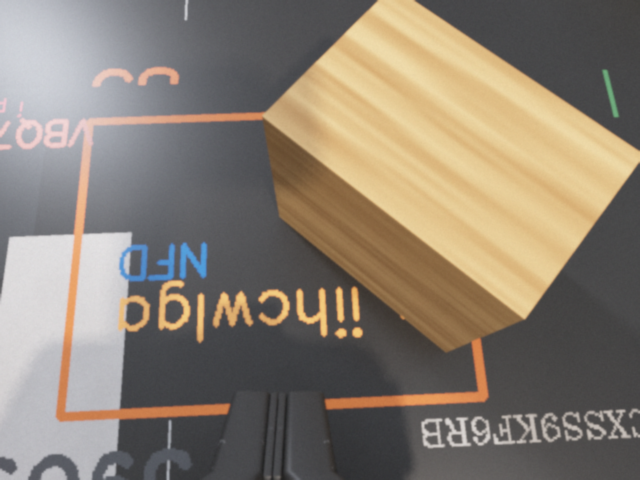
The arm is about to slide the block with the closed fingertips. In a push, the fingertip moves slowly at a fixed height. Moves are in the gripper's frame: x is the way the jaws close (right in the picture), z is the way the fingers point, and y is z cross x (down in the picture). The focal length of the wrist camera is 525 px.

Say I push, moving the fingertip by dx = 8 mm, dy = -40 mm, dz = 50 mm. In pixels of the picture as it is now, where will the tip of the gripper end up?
(322, 142)

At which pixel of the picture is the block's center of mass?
(422, 192)

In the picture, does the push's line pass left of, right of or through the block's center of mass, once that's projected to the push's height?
Left of it

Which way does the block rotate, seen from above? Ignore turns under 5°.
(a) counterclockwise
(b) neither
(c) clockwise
c

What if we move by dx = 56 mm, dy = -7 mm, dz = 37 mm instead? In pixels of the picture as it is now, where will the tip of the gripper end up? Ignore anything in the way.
(508, 288)

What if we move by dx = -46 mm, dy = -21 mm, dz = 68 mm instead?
(130, 178)
